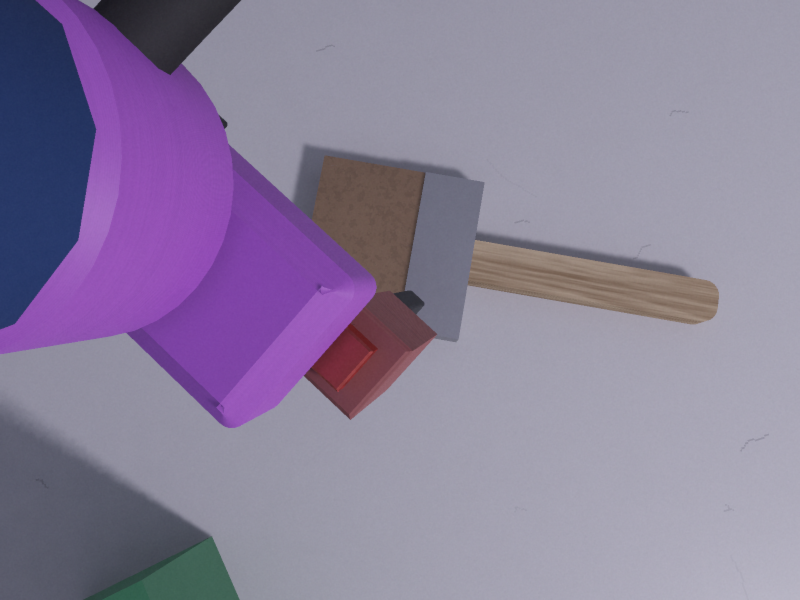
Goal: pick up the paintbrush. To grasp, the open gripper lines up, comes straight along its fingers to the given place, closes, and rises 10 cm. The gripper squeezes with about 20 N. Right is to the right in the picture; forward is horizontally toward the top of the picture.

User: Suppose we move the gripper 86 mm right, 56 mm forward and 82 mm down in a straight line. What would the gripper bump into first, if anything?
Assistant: Nothing
